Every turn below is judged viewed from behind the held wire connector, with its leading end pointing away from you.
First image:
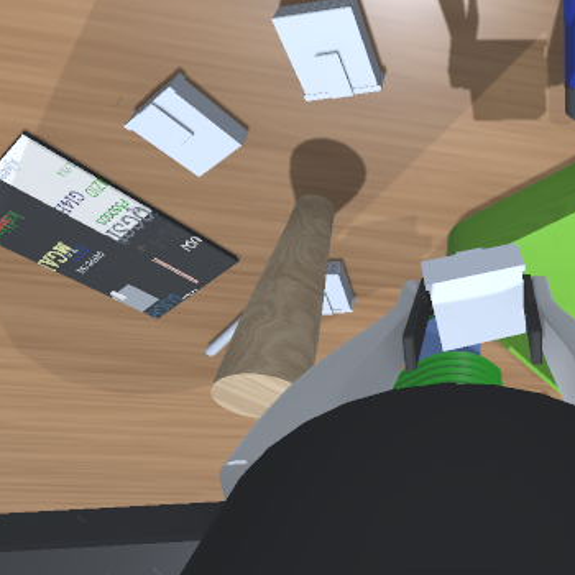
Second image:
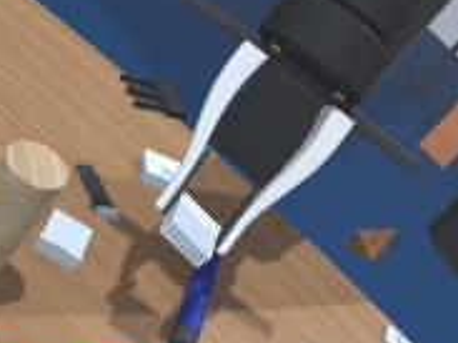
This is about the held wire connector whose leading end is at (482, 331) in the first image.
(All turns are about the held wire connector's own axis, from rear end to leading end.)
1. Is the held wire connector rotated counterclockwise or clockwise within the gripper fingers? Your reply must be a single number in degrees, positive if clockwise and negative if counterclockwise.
-11
